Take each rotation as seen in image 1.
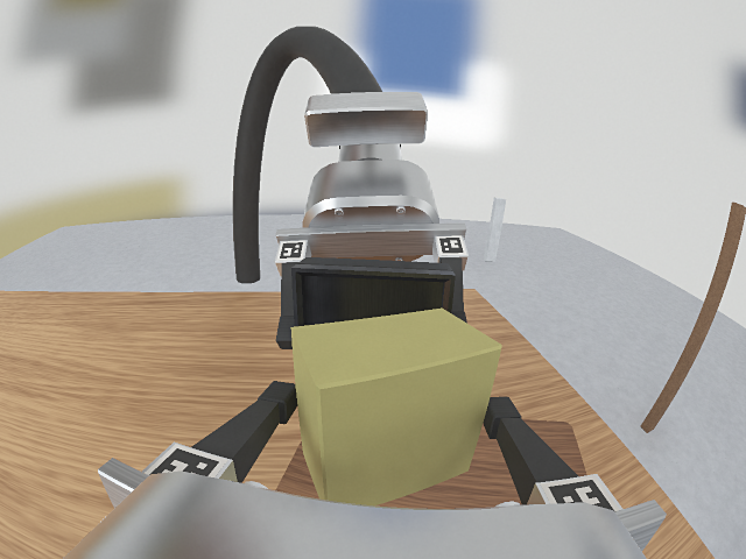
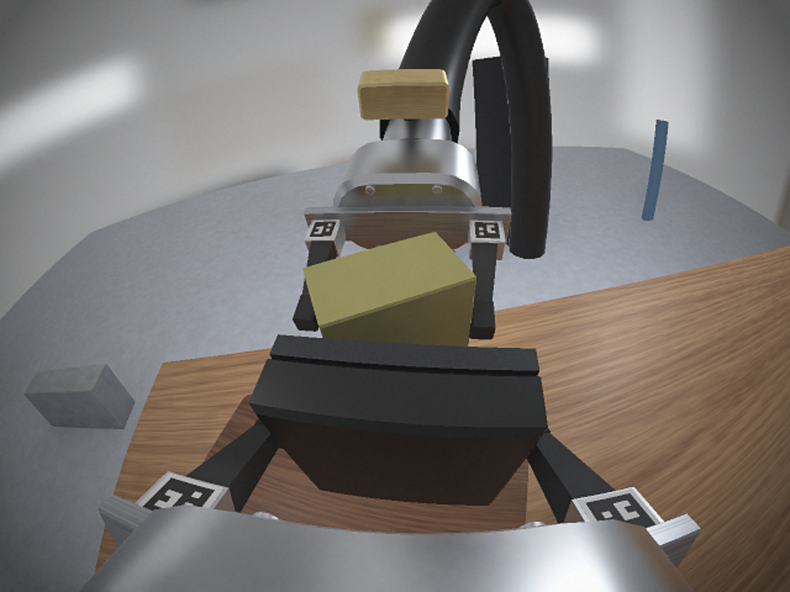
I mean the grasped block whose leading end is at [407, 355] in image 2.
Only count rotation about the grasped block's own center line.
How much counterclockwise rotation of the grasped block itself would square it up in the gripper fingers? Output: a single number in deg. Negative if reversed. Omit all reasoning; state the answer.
0
